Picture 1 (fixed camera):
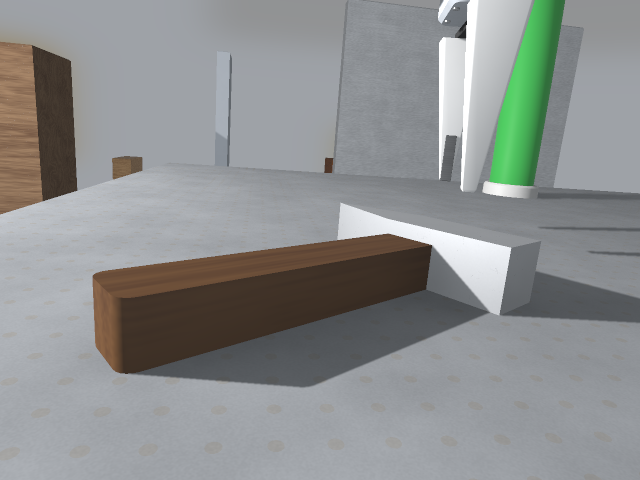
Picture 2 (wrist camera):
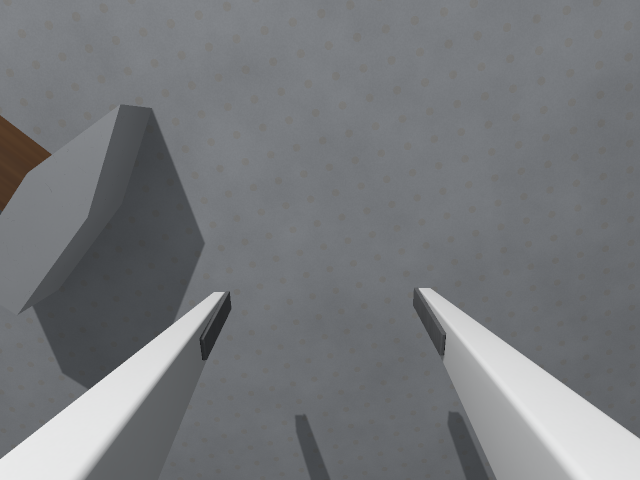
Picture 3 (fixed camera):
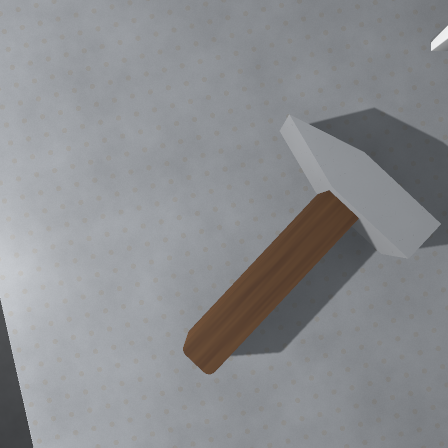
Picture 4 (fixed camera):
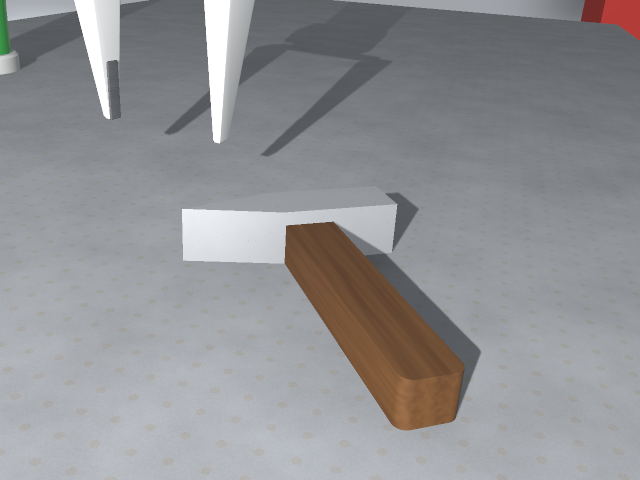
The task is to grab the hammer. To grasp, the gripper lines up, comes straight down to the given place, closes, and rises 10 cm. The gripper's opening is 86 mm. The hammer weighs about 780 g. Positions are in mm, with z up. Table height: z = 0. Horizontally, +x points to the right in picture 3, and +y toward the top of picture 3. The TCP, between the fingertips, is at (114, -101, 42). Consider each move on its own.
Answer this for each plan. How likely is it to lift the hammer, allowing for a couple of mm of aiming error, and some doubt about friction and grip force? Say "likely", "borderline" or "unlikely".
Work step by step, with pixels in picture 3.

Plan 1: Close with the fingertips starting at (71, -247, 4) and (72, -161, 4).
Open fingertips: (341, 212) and (341, 98)
Their height above the table: 4 mm
Way in: a finger hits the hammer at (365, 210).
Answer: unlikely

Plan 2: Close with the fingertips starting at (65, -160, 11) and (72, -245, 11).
Open fingertips: (337, 91) and (347, 209)
Their height above the table: 11 mm
Way in: a finger hits the hammer at (354, 208).
Answer: unlikely
